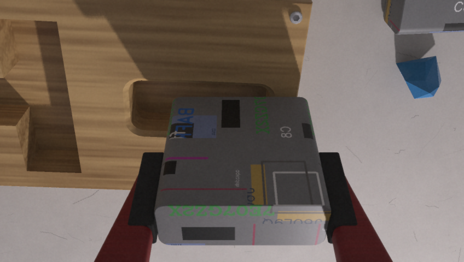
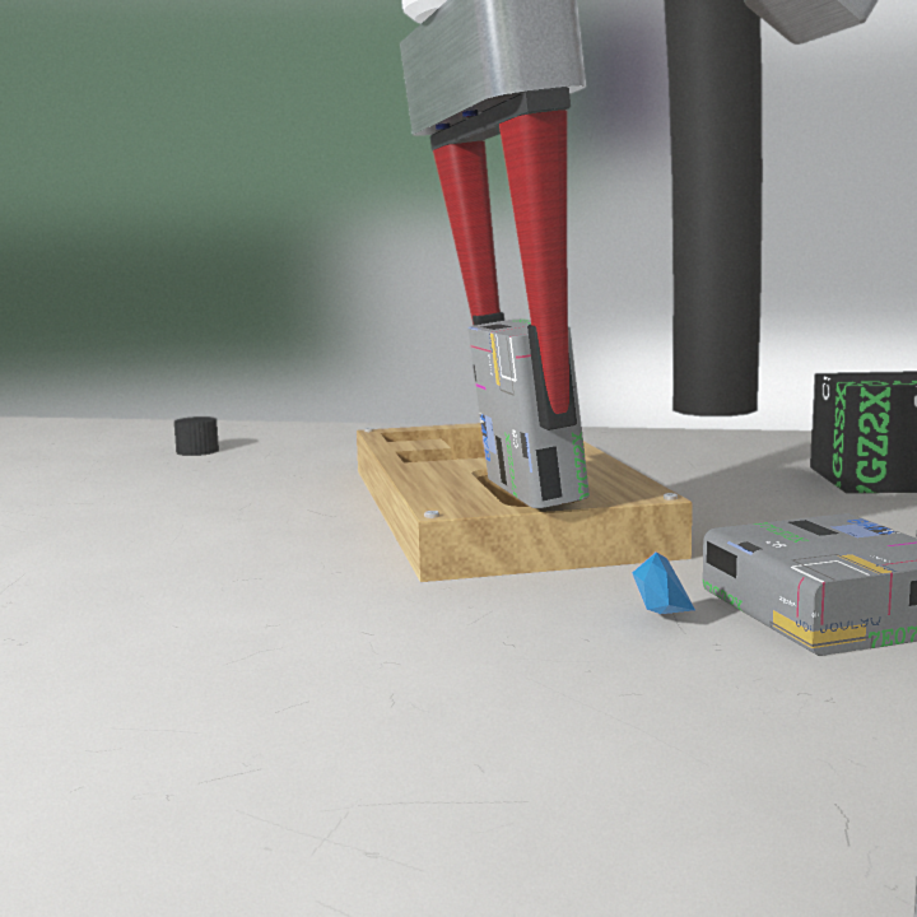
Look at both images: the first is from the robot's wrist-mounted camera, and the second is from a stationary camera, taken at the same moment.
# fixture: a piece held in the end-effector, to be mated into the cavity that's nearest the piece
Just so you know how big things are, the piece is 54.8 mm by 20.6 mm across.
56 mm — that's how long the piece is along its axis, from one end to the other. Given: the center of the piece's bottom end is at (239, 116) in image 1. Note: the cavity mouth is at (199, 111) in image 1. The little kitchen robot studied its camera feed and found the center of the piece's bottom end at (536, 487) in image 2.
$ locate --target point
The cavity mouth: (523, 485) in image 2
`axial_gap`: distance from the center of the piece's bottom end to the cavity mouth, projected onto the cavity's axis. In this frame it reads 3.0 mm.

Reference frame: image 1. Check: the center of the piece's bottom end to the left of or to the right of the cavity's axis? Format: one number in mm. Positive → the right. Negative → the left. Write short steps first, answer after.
Leading end at (239, 116), cavity at (199, 111)
Gap along the axis ≈ 3.0 mm
Pushed straight in, it lands at (239, 112)
Its miss has a component of 40.2 px to the right
Scale that way ≈ 2.39 px/mm
Offset = 40.2 / 2.39 = 16.8 mm
Final answer: 16.8
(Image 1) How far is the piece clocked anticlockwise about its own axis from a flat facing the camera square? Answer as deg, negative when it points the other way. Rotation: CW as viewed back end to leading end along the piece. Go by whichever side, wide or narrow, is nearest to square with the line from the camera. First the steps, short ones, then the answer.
Across its leading end, its midline runs from (173, 116) to (306, 116)
Square to the camera, that would run from (173, 118) to (306, 115)
So it's rolled about 2° clockwise
Final answer: -2
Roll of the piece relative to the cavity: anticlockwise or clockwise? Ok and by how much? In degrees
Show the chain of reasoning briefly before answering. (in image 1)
Across its leading end, its midline runs from (173, 116) to (306, 116)
Matched to the cavity, that would run from (173, 113) to (305, 119)
So it's rolled about 3° anticlockwise
Final answer: anticlockwise, 3 deg
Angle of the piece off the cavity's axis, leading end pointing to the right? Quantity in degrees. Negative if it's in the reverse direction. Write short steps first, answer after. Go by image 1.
Leading end at (239, 116)
50 mm back along its center line: (241, 211)
If it were straight, that would be at (244, 198)
The difference has a component of 1.9 px to the left
At about 3.07 px/mm, that's 1.9 / 3.07 = 0.6 mm
Its back end leans asin(0.6 / 50) = 1° that way, so its leading end points to the right
Final answer: 1
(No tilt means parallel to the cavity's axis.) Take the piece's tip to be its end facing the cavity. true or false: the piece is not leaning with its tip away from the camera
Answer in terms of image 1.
true
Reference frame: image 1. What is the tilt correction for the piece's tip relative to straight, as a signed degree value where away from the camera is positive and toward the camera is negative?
+7°
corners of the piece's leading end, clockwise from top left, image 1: (171, 96), (308, 96), (303, 135), (175, 135)
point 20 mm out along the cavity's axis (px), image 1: (197, 138)
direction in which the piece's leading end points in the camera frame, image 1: [0.00, -0.65, 0.76]
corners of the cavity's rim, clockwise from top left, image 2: (473, 471), (534, 466), (580, 501), (511, 506)
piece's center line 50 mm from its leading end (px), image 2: (518, 345)
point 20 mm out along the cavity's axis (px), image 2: (523, 431)
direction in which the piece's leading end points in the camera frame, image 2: [0.14, 0.97, 0.21]
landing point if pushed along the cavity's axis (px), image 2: (536, 495)
